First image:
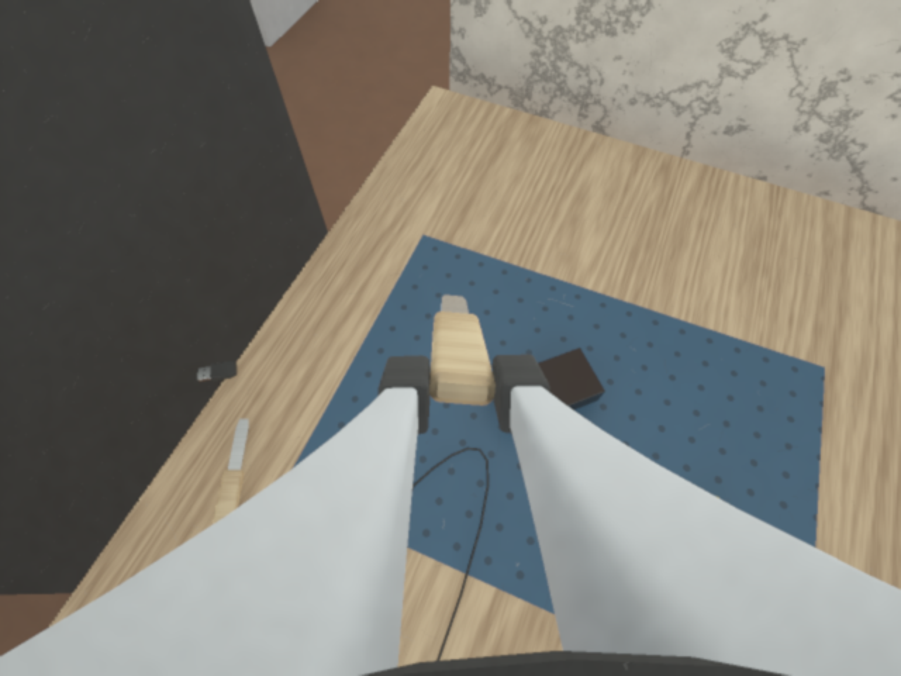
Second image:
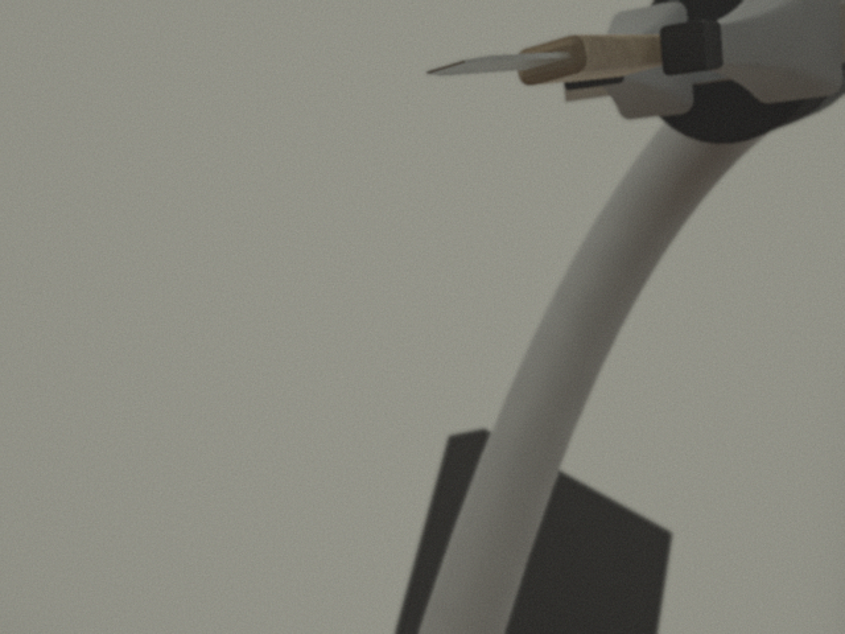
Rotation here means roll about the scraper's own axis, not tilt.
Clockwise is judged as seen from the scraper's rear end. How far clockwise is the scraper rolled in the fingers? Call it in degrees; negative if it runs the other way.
+6.0

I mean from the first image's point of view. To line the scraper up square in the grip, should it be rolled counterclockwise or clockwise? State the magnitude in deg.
6.0° counterclockwise

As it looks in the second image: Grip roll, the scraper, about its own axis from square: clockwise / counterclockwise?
counterclockwise
